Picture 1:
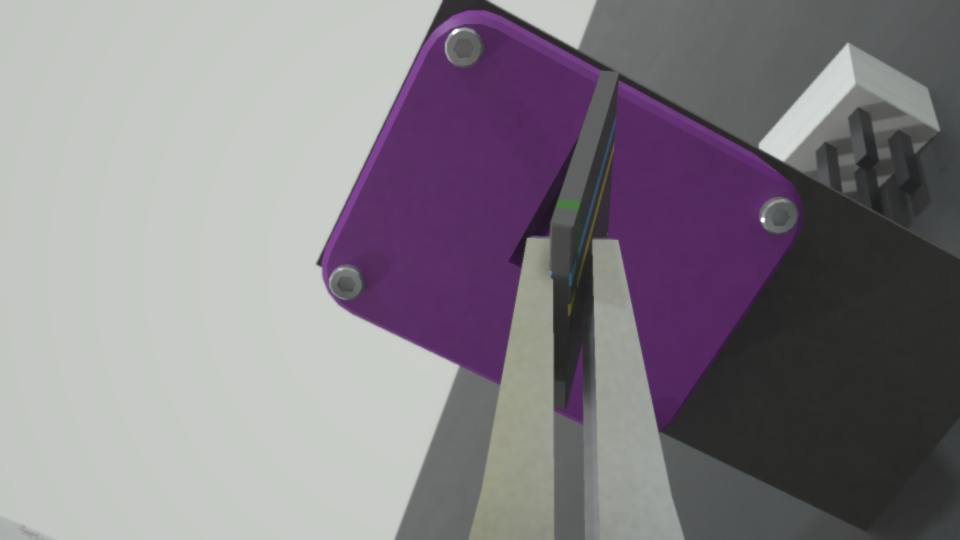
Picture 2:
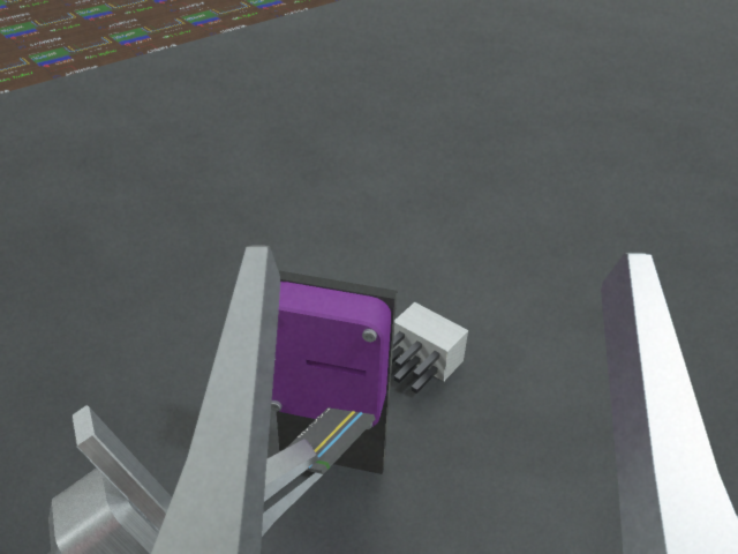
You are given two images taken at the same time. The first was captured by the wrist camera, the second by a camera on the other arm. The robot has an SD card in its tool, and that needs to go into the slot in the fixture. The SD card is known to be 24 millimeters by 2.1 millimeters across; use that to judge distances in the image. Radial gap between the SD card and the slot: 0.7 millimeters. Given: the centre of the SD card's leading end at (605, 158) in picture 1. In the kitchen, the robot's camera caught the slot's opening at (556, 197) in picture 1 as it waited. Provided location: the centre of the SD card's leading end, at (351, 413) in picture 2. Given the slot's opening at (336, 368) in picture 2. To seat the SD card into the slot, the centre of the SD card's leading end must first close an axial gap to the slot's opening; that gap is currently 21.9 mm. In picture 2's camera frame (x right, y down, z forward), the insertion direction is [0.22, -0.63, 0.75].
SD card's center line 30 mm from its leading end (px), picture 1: (562, 312)
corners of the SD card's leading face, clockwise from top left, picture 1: (601, 69), (619, 71), (608, 236), (592, 234)
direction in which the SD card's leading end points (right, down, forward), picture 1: [0.25, -0.61, 0.75]
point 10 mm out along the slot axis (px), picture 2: (329, 386)
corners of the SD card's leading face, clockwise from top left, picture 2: (328, 407), (373, 414), (375, 418), (330, 411)
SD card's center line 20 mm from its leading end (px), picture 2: (318, 445)
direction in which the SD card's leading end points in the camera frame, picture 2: [0.58, -0.47, 0.66]
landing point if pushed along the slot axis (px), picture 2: (364, 371)
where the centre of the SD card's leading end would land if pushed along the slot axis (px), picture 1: (589, 127)
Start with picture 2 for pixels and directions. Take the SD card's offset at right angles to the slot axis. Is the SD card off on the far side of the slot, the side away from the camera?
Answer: No
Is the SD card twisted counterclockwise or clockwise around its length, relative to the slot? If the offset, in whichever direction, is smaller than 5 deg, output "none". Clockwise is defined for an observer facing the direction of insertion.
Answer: counterclockwise
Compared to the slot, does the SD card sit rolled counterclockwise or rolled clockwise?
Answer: counterclockwise
